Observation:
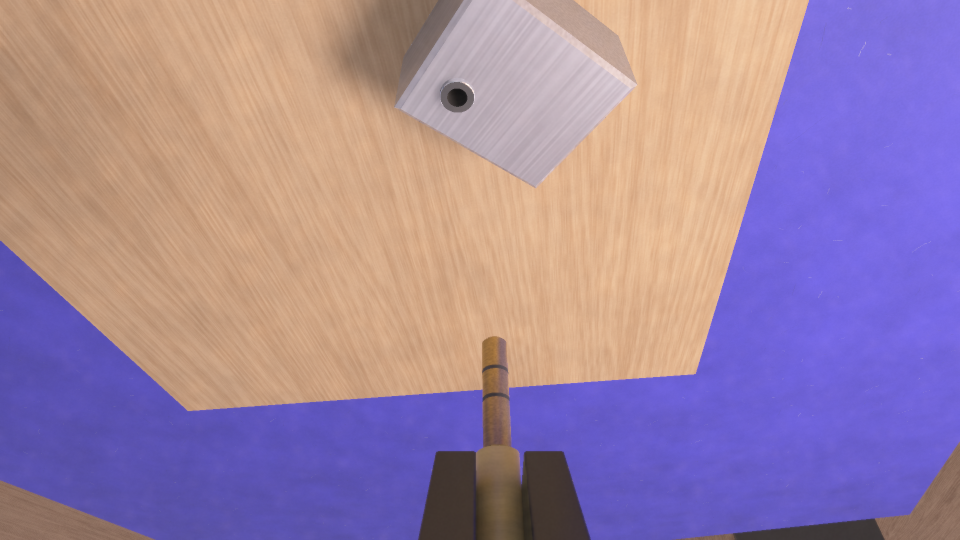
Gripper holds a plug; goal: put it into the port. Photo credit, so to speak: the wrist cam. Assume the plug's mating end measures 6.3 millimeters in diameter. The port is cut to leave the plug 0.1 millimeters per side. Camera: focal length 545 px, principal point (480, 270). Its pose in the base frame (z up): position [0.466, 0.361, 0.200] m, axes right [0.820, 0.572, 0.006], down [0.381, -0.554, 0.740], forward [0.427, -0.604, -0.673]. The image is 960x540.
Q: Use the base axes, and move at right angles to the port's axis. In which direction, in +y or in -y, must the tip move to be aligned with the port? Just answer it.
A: +y
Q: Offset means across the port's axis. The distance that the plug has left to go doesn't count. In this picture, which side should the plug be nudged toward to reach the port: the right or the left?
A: It should be nudged toward the left.
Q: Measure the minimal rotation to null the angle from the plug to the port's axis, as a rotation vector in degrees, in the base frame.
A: [0, 0, 0]
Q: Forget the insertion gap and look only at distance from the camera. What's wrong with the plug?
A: Too far from the camera.
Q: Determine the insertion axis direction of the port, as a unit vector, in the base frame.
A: [0.00, 0.00, -1.00]
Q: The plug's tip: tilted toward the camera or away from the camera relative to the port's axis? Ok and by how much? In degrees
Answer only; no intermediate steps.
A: 0°
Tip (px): (494, 341)
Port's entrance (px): (457, 97)
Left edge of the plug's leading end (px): (485, 341)
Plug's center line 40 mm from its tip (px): (498, 501)
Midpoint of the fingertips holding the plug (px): (498, 486)
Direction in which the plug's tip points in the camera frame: [-0.01, -0.74, 0.67]
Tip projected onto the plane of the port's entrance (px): (488, 154)
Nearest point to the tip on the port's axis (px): (449, 284)
